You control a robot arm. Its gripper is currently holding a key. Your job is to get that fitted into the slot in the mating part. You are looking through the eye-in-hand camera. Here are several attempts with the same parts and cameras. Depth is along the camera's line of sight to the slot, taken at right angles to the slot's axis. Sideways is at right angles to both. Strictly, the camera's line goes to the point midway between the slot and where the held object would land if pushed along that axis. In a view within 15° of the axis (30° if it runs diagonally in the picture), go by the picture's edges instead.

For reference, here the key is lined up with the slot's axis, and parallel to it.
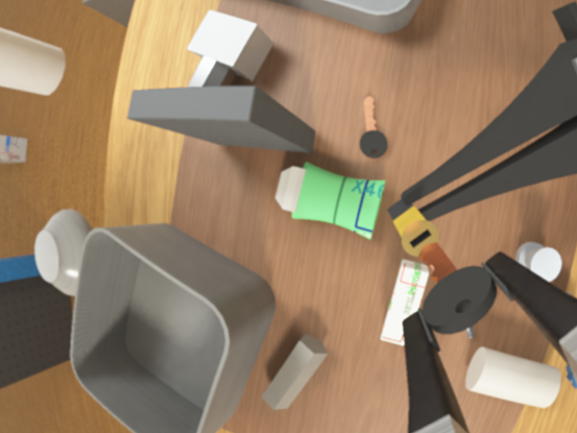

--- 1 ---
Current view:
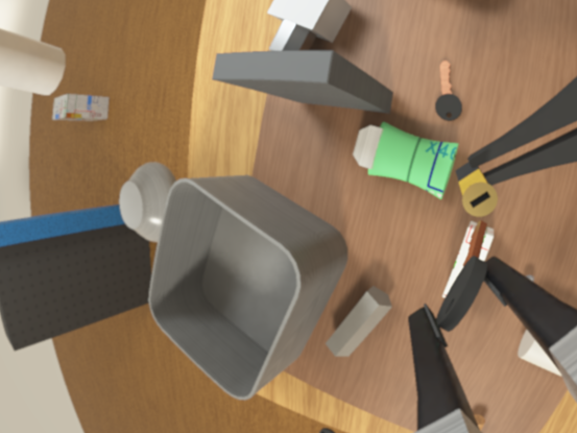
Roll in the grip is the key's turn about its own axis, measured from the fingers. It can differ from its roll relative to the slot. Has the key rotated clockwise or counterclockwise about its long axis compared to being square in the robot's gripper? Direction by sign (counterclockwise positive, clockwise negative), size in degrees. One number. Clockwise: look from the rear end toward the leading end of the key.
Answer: 30
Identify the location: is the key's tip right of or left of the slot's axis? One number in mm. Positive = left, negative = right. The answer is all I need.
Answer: 3
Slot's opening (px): [480, 199]
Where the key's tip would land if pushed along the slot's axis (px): [471, 202]
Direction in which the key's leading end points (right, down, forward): [0.48, -0.45, 0.75]

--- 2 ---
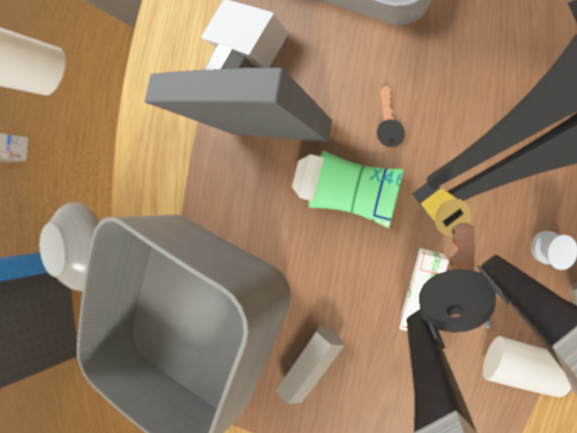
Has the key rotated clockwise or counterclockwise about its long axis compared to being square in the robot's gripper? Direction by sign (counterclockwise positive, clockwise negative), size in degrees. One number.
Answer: -26
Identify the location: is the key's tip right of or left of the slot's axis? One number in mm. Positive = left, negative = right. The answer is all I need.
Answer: 1
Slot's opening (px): [453, 217]
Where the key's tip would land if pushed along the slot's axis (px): [451, 214]
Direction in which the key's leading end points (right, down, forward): [0.35, -0.50, 0.80]

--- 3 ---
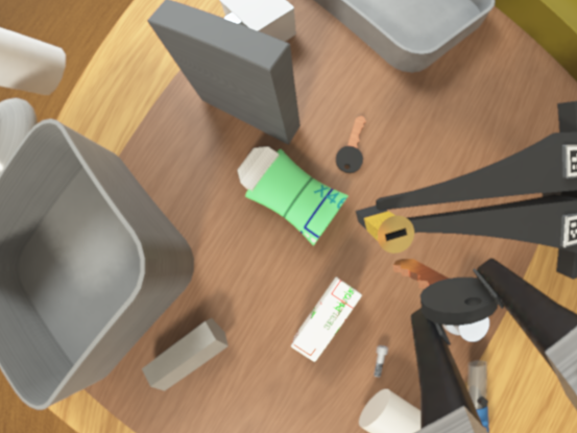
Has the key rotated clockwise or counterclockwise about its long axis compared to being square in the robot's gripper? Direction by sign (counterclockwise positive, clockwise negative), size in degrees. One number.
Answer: -30
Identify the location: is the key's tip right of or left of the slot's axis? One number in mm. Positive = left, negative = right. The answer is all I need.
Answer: 2
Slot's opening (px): [396, 234]
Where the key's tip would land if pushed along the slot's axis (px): [389, 252]
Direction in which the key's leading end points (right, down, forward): [-0.26, -0.14, 0.96]

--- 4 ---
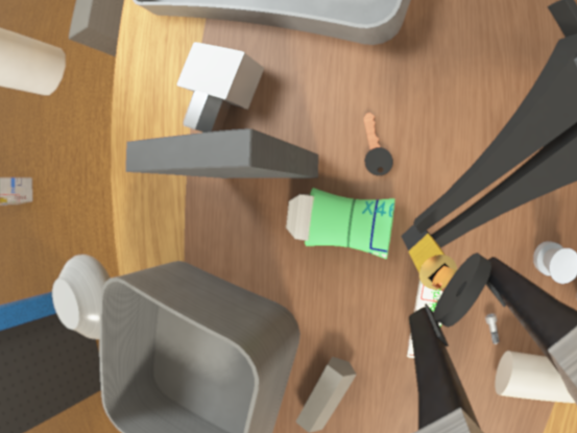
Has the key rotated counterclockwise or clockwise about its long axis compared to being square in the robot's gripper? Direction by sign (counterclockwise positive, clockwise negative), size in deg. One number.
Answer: 21
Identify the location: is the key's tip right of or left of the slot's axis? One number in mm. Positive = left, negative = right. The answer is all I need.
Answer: 1
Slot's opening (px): [438, 272]
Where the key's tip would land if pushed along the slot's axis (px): [435, 270]
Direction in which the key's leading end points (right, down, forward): [0.14, 0.09, 0.99]
